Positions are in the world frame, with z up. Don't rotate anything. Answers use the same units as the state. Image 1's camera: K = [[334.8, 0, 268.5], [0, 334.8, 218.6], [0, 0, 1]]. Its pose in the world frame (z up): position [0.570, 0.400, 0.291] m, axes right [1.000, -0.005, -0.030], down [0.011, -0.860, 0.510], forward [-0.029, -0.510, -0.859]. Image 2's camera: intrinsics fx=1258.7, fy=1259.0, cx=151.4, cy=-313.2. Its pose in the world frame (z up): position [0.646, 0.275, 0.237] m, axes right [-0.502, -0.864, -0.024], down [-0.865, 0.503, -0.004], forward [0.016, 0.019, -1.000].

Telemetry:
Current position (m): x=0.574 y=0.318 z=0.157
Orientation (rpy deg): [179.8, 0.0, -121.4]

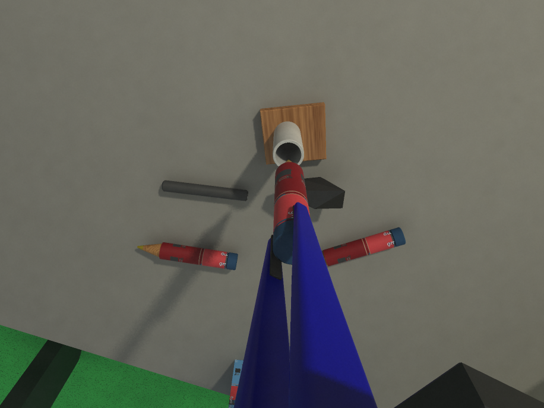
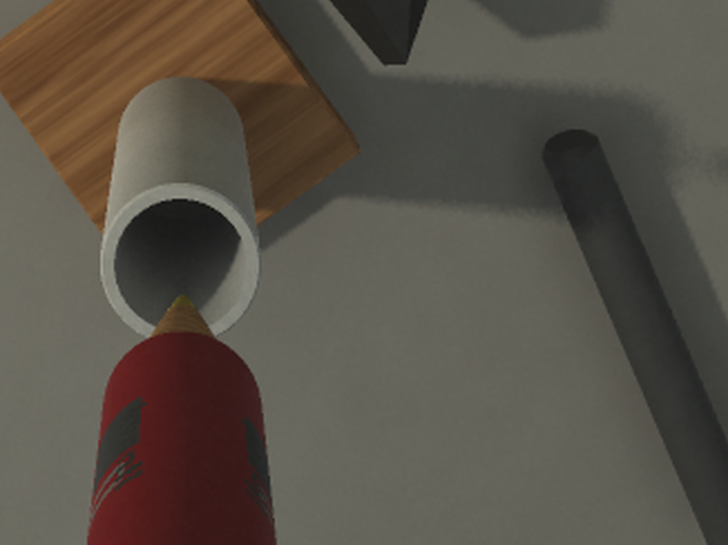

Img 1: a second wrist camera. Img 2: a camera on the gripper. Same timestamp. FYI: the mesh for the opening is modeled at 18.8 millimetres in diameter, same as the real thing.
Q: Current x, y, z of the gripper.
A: x=0.574 y=0.318 z=0.157

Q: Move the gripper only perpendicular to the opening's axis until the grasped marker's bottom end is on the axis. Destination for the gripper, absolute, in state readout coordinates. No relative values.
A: x=0.574 y=0.318 z=0.157

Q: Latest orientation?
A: [179.8, 0.0, -121.4]
